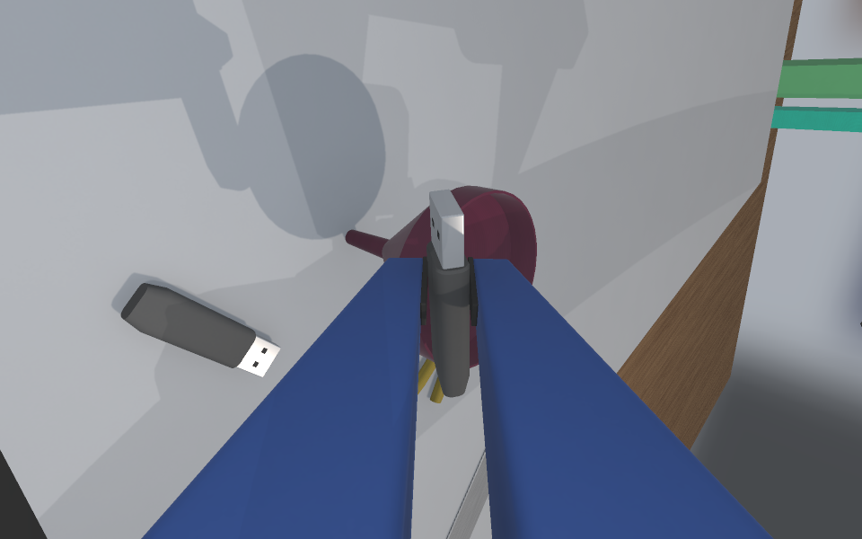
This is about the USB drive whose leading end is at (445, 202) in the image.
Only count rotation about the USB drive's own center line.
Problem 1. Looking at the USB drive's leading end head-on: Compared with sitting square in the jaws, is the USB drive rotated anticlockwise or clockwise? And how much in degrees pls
Anticlockwise, 12°
